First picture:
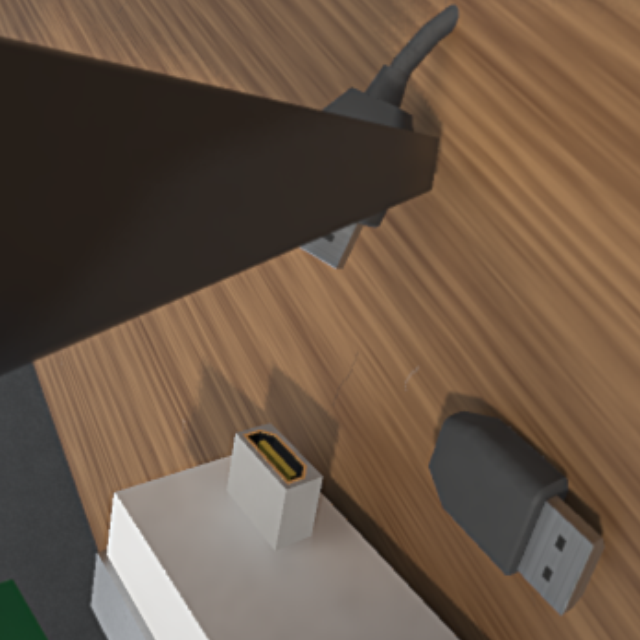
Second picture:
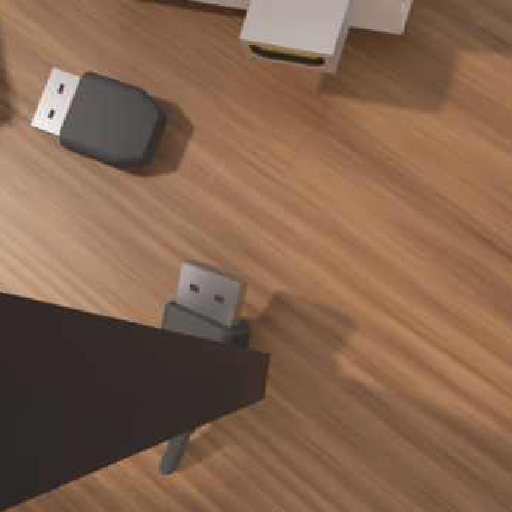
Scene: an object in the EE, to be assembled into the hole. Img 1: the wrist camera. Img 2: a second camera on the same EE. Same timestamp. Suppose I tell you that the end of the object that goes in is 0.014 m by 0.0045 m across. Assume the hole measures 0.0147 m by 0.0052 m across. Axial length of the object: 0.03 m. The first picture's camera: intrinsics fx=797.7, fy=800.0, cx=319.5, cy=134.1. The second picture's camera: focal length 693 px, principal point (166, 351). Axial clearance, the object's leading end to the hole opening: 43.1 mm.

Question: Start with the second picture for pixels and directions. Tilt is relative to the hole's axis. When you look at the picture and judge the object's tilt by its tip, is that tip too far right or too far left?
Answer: The tip is too far left.
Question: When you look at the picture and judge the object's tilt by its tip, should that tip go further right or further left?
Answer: The tip should go further right.
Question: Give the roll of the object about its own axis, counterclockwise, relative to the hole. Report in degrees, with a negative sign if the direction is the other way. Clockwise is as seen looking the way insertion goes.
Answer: 18
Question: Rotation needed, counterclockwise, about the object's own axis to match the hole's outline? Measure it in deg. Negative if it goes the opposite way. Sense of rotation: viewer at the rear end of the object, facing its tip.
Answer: -18
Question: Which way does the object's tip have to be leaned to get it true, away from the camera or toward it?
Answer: Away
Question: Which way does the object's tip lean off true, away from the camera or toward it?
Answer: Toward
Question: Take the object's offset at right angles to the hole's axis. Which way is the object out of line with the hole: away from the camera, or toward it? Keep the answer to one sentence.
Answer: It is out of line toward the camera.
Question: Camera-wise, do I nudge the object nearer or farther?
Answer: farther
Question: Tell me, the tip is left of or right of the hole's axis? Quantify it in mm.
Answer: Left, 1 mm
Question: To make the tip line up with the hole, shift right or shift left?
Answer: Right
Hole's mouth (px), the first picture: (277, 454)
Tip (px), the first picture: (310, 251)
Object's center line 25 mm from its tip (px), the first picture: (370, 125)
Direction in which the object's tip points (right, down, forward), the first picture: [-0.43, 0.90, 0.03]
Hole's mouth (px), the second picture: (287, 56)
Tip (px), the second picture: (217, 271)
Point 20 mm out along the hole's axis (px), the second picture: (257, 158)
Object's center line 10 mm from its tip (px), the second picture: (207, 318)
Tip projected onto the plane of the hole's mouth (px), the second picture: (283, 53)
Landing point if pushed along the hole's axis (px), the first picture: (274, 458)
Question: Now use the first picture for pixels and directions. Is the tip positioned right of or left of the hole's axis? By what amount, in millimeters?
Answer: 0 mm
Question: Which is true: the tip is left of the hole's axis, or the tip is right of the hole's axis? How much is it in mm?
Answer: 0 mm
